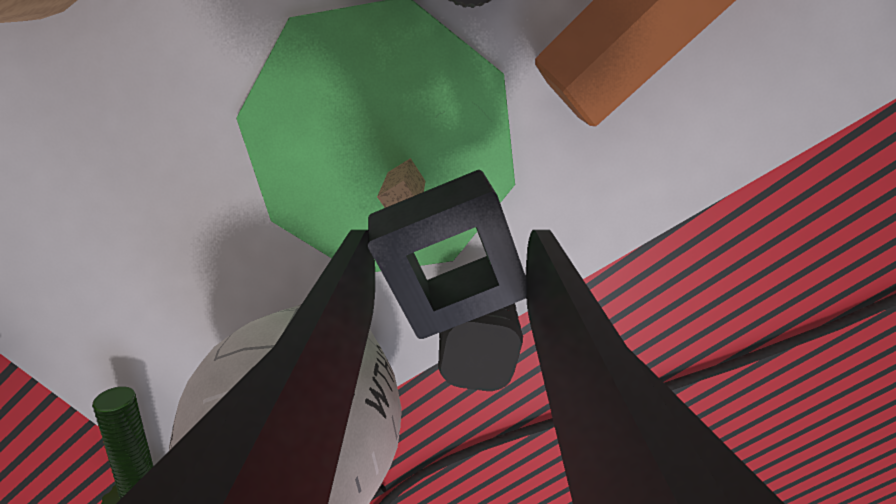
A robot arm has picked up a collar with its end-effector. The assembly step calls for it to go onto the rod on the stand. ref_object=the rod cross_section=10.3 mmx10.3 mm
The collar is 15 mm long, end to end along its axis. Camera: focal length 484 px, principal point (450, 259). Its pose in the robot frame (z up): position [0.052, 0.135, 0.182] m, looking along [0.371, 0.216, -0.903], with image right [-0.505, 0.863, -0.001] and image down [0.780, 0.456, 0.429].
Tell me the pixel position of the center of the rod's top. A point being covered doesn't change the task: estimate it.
(399, 202)
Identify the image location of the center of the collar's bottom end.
(445, 241)
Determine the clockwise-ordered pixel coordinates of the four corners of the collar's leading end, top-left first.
(365, 215), (481, 167), (516, 265), (413, 307)
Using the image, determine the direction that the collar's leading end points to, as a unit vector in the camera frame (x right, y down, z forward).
[-0.15, -0.49, 0.86]
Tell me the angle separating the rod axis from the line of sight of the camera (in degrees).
19.6 degrees
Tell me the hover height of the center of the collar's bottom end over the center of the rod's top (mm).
32 mm
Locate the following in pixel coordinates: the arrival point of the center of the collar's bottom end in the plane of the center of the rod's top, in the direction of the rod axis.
(446, 203)
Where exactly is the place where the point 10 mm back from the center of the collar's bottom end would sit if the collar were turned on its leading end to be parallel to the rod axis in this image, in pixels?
(445, 258)
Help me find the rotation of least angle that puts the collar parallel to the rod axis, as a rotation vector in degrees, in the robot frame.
[10, 1, 0]
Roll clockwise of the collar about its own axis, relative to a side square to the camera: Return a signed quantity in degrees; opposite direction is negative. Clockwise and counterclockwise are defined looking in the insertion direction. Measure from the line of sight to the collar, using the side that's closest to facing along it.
-6.0
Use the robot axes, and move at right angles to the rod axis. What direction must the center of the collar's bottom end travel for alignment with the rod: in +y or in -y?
-y
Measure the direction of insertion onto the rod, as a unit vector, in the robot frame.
[0.00, 0.00, -1.00]
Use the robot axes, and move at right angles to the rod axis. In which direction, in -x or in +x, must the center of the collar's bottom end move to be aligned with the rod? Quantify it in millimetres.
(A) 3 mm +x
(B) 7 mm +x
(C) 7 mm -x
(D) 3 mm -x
B
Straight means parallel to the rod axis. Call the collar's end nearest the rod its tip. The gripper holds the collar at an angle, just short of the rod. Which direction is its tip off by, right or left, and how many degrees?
Left, 9.2 degrees
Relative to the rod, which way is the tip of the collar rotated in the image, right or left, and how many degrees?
Left, 9.2 degrees
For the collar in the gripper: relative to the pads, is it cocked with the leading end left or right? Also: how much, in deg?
left, 8.5 degrees
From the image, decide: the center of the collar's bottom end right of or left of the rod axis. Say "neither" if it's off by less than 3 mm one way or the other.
right
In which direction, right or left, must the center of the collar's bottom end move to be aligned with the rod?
left
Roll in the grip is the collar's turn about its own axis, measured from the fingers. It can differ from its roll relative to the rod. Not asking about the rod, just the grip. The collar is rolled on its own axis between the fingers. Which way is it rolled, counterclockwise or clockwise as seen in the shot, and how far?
Counterclockwise, 20.5°
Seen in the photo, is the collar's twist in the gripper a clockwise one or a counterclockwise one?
It's a counterclockwise twist.
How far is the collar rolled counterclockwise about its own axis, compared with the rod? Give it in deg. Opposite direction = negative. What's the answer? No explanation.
-10.5
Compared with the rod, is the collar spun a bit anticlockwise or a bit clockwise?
clockwise
